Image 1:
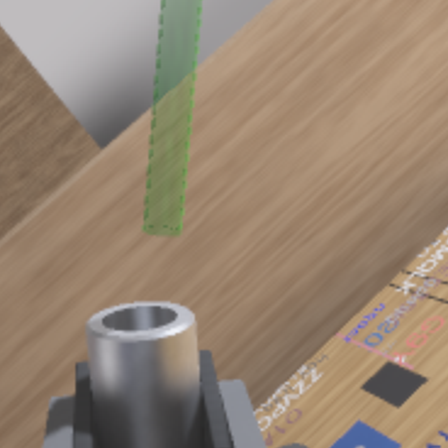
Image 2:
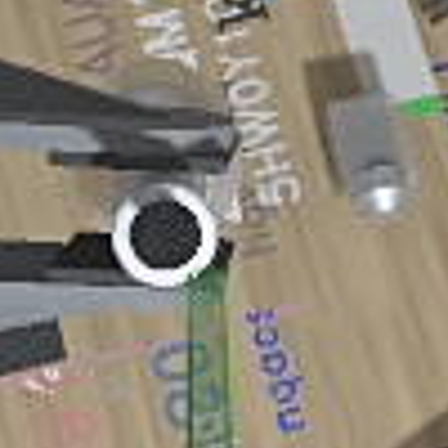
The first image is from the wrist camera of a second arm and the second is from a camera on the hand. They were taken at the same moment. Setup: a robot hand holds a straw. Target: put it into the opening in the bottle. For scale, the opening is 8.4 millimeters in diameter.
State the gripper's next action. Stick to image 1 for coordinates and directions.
Tilt the straw's rear end 9.6 deg left, pivoting on its leading end. Shift the straw 3.4 mm left and 4.4 mm towards the camera. Then push it straight in.
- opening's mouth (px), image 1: [139, 318]
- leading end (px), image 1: [162, 231]
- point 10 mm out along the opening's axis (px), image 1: [131, 229]
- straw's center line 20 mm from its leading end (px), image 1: [177, 50]
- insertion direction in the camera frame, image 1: [0.10, 0.97, 0.22]
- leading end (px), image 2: [205, 282]
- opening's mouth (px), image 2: [165, 235]
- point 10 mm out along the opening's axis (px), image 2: [166, 254]
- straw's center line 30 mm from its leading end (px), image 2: [208, 404]
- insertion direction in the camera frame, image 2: [0.00, -0.26, 0.96]
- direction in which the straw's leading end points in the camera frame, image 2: [0.03, -0.42, 0.91]
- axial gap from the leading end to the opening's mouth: 8.4 mm
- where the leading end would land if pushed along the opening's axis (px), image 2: [202, 266]
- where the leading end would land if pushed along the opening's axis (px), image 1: [168, 302]
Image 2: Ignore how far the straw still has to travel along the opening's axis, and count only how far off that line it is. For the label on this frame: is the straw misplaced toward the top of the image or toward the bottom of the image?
Bottom
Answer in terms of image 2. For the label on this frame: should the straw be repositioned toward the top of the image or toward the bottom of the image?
Top
